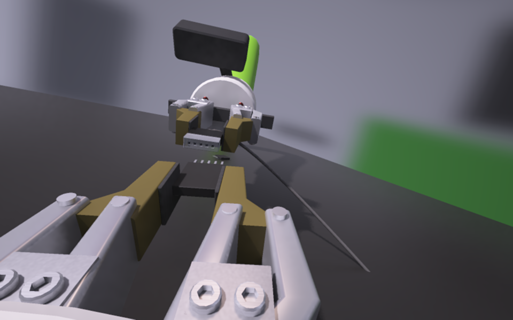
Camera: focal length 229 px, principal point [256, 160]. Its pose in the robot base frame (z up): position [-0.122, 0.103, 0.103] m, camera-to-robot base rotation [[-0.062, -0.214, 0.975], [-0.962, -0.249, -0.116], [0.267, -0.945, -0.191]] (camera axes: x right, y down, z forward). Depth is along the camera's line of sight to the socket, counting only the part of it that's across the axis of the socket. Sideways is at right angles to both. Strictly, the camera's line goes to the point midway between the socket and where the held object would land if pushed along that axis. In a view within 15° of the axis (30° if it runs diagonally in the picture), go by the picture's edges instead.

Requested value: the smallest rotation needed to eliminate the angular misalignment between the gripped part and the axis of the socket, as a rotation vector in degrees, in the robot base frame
[0, 0, 0]
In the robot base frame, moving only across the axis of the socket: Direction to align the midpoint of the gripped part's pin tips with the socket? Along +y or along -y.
+y
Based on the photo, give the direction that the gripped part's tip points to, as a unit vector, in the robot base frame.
[0.98, 0.00, 0.18]
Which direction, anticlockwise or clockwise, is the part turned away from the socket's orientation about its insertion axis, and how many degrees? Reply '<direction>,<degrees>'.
anticlockwise,4
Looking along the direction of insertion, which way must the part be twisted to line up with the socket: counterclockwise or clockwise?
clockwise
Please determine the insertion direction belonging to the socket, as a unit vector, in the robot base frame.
[0.98, 0.00, 0.18]
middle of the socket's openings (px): [200, 144]
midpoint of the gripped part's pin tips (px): [209, 161]
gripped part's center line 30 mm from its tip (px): [196, 189]
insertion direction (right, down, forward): [-0.01, -0.38, 0.92]
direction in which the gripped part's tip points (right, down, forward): [-0.01, -0.38, 0.92]
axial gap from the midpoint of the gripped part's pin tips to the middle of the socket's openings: 17.3 mm
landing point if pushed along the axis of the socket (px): [214, 150]
